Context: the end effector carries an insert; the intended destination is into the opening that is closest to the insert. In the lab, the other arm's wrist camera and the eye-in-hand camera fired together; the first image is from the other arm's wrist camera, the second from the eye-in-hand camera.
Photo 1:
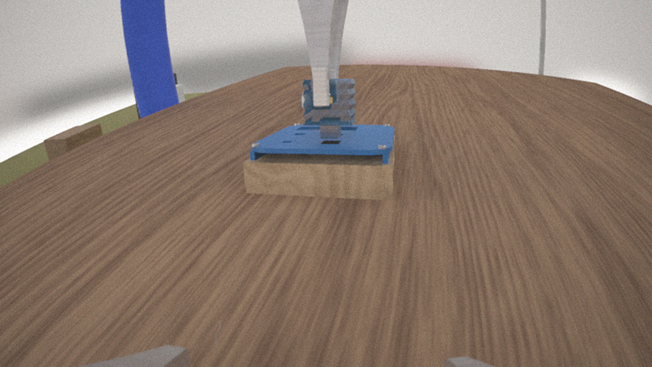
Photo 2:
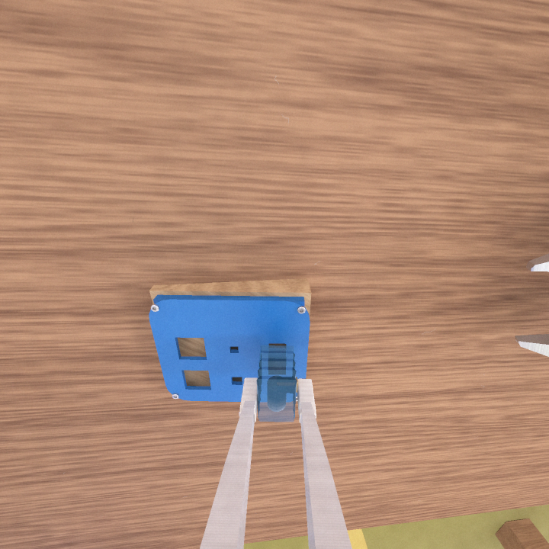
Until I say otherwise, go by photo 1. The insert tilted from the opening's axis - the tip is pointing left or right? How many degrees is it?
0°

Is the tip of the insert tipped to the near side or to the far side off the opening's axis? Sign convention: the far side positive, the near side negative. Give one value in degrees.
0
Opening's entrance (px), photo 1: (331, 142)
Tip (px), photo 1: (330, 137)
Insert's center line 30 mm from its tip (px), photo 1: (329, 85)
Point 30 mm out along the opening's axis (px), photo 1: (329, 90)
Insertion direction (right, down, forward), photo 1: [0.03, 0.95, 0.30]
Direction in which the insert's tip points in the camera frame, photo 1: [0.03, 0.95, 0.30]
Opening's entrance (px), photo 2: (277, 350)
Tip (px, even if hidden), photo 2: (277, 353)
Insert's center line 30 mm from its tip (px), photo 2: (276, 397)
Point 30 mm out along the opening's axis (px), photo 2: (276, 392)
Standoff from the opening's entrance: 3 mm
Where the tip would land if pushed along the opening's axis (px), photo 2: (277, 350)
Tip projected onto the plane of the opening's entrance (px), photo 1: (331, 142)

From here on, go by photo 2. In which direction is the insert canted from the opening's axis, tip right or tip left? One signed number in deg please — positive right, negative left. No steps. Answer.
0
